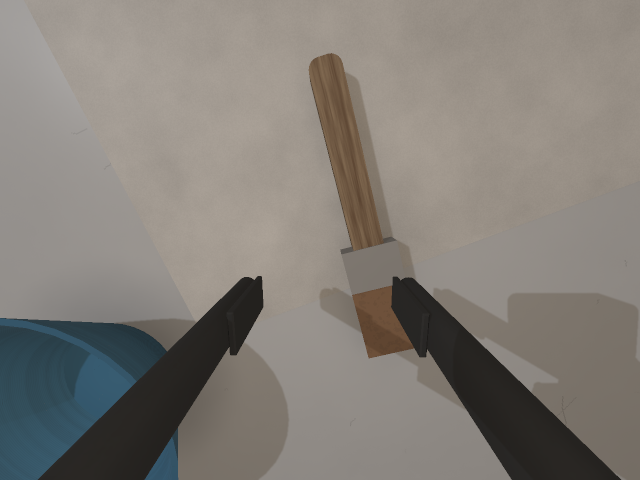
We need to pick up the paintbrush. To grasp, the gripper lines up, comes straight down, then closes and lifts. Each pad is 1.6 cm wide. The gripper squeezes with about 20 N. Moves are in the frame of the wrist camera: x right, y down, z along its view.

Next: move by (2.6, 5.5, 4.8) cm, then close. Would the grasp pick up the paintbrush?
No

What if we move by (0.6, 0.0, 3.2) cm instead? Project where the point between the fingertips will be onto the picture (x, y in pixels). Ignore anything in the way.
(335, 280)

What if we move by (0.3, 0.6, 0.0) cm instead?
(332, 305)
